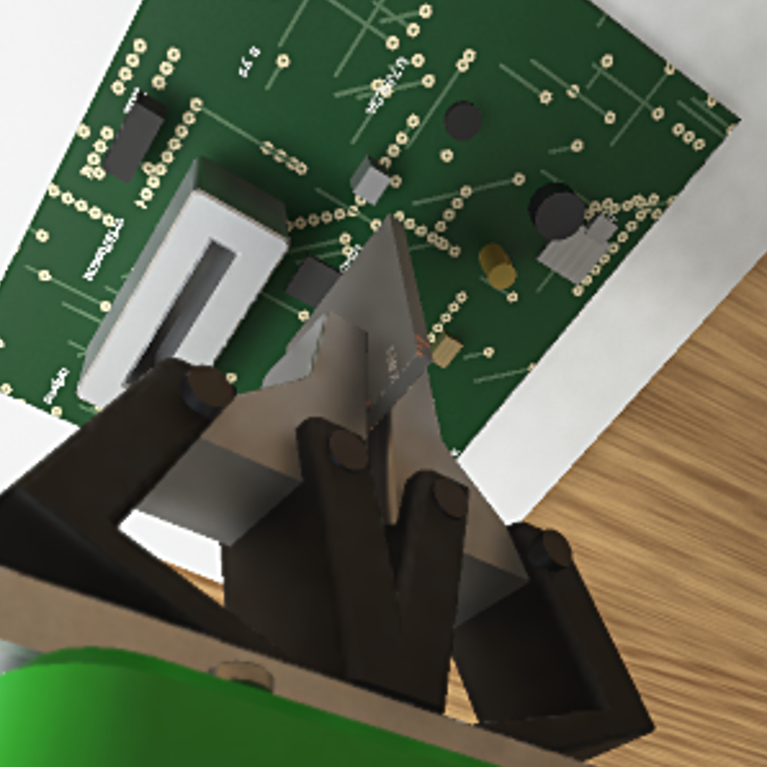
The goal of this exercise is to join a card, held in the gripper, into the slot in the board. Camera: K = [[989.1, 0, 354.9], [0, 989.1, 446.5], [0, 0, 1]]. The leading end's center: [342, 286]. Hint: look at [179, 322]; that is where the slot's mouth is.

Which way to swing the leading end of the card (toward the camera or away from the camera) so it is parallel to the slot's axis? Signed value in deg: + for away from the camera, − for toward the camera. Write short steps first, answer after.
Leading end at [342, 286]
10 mm back along its center line: [346, 326]
If it were straight, that would be at [348, 320]
The difference has a component of 5.5 px away from the camera
At about 7.13 px/mm, that's 5.5 / 7.13 = 0.8 mm
Its tail end leans asin(0.8 / 10) = 5° that way, so its leading end points toward the camera
Final answer: +5
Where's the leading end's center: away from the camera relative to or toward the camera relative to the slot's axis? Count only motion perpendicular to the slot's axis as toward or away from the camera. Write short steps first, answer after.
Leading end at [342, 286], slot at [179, 322]
Gap along the axis ≈ 5.2 mm
Pushed straight in, it lands at [338, 269]
Its miss has a component of 49.5 px toward the camera
Scale that way ≈ 6.55 px/mm
Offset = 49.5 / 6.55 = 7.6 mm
Final answer: Toward
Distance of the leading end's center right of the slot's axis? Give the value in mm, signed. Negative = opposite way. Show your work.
Leading end at [342, 286], slot at [179, 322]
Gap along the axis ≈ 5.2 mm
Pushed straight in, it lands at [338, 269]
Its miss has a component of 161.5 px right
Scale that way ≈ 7.23 px/mm
Offset = 161.5 / 7.23 = 22.3 mm
Final answer: +22.3
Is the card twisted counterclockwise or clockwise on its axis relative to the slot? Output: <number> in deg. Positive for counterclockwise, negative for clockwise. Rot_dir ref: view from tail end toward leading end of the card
-1
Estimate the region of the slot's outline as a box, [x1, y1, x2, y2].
[125, 242, 237, 396]
